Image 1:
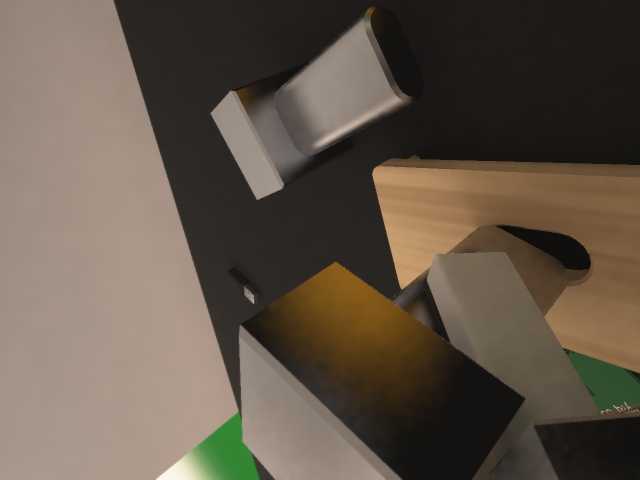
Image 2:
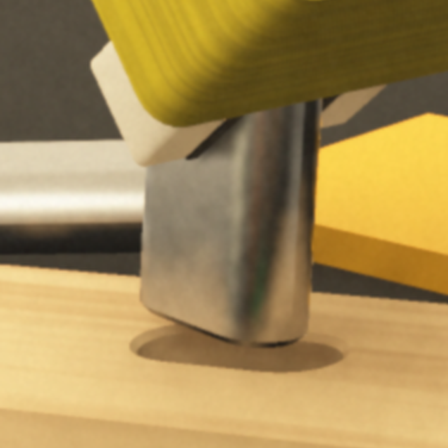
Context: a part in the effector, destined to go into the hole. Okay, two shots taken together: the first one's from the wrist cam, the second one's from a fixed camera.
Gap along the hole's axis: 3.1 mm
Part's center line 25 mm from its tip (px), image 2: (232, 136)
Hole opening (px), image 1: (531, 254)
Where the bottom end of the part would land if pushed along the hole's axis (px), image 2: (223, 345)
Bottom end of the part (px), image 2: (222, 323)

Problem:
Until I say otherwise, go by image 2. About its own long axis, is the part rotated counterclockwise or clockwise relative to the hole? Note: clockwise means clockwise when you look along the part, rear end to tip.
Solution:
Clockwise
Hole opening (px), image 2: (238, 347)

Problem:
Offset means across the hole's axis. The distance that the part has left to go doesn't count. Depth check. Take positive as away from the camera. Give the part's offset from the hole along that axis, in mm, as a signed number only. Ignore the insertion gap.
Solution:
+0.9
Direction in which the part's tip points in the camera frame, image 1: [0.70, -0.41, 0.59]
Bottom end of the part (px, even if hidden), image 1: (517, 258)
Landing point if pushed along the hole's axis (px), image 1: (523, 252)
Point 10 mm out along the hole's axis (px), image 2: (234, 274)

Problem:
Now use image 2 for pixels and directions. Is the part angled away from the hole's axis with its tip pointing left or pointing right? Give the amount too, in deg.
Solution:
Left, 6.1°

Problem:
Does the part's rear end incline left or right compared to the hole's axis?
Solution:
Right
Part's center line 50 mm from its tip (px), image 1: (412, 366)

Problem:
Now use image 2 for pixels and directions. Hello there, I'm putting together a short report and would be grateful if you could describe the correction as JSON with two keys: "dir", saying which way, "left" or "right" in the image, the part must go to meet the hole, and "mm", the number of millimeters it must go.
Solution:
{"dir": "right", "mm": 2.0}

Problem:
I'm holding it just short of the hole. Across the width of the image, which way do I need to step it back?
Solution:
To the right.

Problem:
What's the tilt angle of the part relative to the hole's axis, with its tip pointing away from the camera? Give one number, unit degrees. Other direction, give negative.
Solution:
-2.5

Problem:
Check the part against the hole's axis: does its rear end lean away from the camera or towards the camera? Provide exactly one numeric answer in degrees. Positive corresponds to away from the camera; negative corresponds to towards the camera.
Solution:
2.5

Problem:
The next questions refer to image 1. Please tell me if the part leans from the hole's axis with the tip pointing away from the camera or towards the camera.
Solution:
Away

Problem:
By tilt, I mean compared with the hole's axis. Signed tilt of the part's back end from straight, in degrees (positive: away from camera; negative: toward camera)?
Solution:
-6.5°
